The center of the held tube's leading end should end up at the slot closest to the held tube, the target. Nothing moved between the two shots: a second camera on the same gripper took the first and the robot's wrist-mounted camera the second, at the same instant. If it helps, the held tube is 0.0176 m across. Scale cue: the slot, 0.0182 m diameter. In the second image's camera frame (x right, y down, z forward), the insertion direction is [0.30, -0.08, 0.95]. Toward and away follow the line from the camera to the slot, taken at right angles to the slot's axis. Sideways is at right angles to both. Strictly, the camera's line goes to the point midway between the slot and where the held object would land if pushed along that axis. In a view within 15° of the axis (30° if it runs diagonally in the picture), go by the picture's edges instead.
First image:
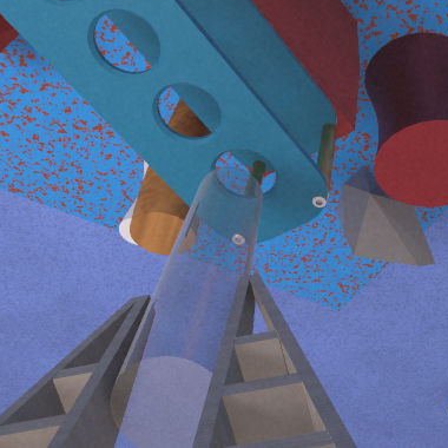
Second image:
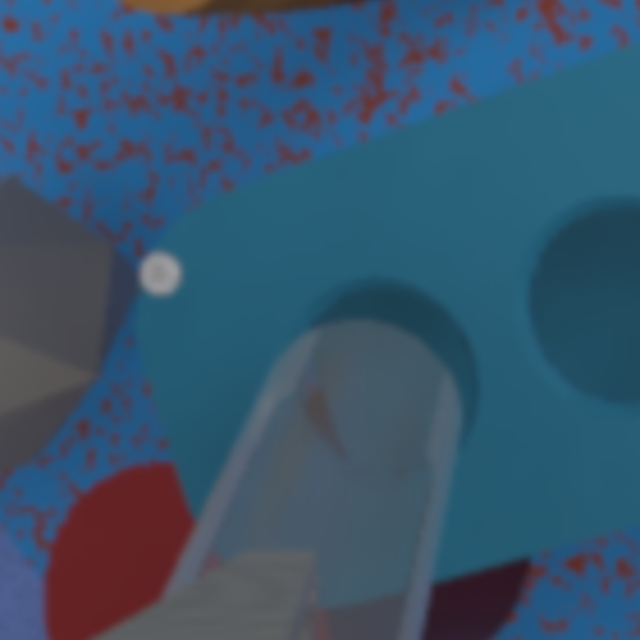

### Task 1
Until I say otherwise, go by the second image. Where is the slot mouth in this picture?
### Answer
[378, 383]

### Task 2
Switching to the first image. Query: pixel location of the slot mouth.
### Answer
[244, 176]

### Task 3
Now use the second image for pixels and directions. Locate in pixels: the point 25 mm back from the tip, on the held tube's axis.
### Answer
[322, 532]

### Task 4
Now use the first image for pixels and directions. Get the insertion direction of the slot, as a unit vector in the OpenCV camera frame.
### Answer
[0.14, -0.56, 0.82]

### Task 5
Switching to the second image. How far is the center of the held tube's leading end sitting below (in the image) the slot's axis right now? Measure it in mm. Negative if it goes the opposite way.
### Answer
1.7

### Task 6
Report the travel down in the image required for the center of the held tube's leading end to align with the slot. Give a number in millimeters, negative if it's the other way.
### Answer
-1.7

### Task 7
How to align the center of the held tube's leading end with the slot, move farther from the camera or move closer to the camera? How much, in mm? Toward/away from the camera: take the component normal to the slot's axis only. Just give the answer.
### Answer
farther, 3.5 mm

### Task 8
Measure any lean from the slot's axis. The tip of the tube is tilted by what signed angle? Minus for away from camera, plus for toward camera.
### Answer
-10°

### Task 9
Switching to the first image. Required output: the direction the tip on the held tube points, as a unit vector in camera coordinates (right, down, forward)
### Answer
[0.03, -0.28, 0.96]

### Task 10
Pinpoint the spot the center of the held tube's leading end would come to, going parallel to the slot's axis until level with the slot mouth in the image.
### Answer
[240, 166]

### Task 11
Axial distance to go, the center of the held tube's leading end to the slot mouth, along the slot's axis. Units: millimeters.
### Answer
13.1 mm

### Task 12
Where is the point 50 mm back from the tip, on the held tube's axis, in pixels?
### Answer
[202, 293]

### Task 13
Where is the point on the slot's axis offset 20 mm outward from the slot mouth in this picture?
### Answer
[230, 223]

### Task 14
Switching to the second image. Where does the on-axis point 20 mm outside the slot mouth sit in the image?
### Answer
[288, 421]

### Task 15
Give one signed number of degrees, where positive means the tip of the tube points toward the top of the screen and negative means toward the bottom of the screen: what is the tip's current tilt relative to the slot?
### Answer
17

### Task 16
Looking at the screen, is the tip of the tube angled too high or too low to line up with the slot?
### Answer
Too high

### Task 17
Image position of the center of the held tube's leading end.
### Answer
[362, 410]

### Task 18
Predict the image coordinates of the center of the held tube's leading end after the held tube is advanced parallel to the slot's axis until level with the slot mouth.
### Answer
[416, 386]

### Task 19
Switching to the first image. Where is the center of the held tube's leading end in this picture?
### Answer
[230, 195]

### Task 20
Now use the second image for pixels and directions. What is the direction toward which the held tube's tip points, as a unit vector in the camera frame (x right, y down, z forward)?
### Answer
[0.03, -0.28, 0.96]

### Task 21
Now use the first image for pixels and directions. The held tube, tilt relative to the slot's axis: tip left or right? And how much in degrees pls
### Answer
left, 1 degree

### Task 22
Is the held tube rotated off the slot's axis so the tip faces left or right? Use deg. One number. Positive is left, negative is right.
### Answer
1
